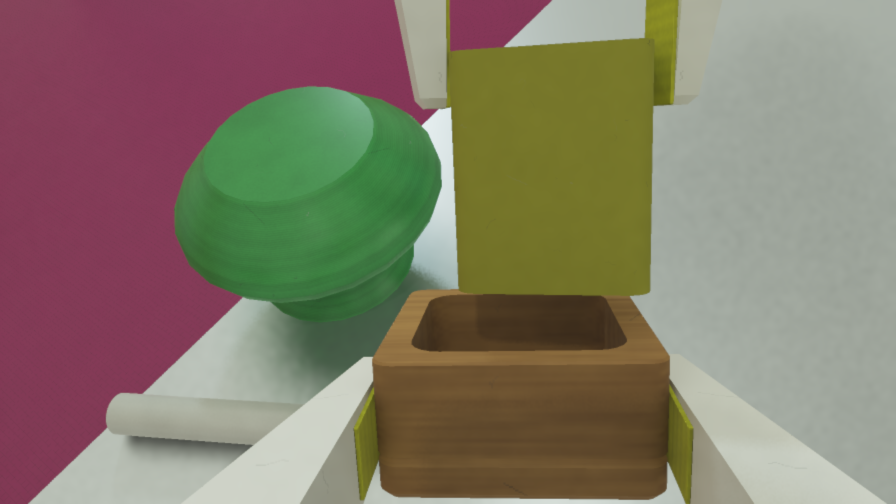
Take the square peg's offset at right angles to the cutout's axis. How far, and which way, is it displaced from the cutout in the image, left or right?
7.5 mm right
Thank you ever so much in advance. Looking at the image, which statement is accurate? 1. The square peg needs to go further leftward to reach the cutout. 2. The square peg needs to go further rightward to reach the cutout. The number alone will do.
1
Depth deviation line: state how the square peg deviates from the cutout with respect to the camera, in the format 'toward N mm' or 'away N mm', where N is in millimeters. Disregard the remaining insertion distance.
away 2.0 mm
